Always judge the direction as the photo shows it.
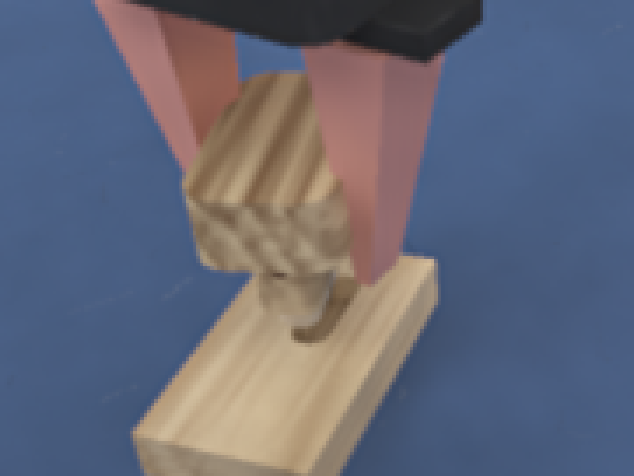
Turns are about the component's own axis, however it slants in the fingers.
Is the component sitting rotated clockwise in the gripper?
no
